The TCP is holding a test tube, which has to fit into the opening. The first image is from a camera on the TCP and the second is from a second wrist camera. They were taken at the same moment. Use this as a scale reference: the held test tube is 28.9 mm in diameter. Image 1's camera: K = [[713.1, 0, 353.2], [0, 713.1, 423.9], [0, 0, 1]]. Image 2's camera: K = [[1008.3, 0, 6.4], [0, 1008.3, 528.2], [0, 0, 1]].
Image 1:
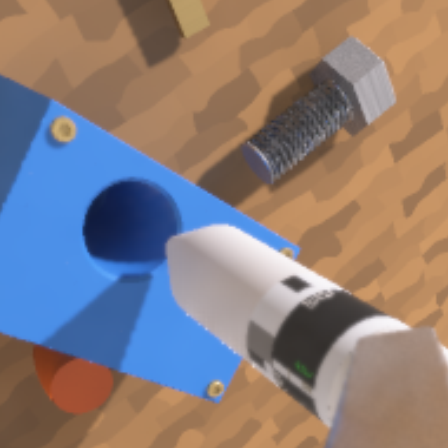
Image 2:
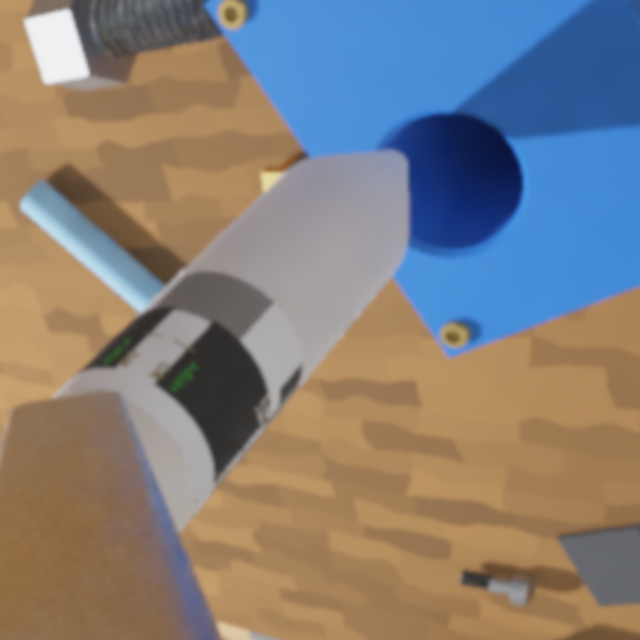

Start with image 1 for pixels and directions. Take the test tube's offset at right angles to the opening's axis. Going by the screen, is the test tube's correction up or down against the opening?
The correction is up on the screen.
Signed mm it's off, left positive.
-10.2 mm
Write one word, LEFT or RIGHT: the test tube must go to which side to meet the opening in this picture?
LEFT
